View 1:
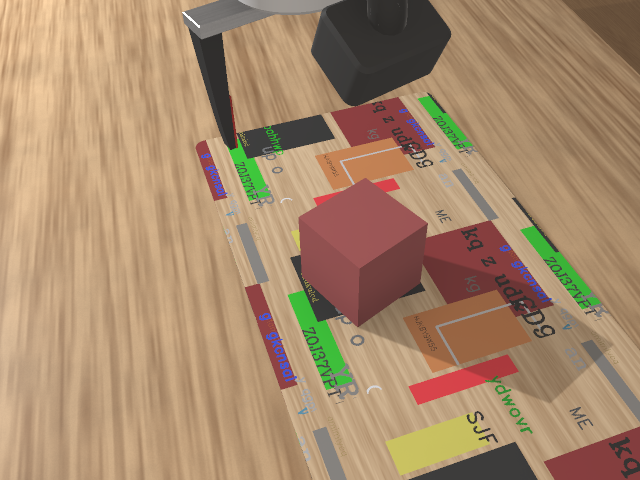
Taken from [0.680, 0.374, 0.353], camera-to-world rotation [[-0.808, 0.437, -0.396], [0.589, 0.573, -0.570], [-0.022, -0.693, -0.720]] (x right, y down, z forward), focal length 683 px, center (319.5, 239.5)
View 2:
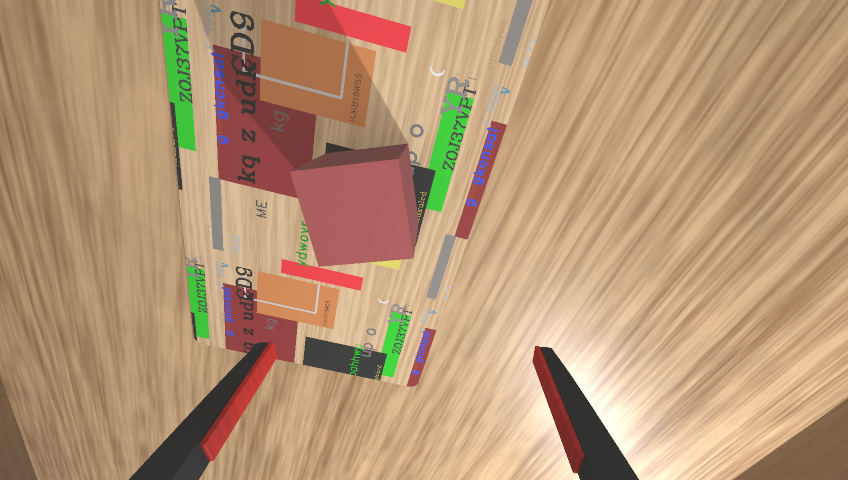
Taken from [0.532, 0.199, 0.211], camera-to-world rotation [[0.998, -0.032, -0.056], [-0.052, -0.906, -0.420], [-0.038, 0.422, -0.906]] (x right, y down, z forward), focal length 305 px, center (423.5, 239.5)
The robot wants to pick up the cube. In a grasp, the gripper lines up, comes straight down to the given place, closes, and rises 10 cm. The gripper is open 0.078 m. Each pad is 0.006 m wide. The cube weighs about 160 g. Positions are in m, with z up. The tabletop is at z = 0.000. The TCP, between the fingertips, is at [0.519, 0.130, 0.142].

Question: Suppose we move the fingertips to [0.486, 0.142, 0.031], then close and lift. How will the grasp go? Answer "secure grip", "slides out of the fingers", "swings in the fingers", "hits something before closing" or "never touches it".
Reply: secure grip
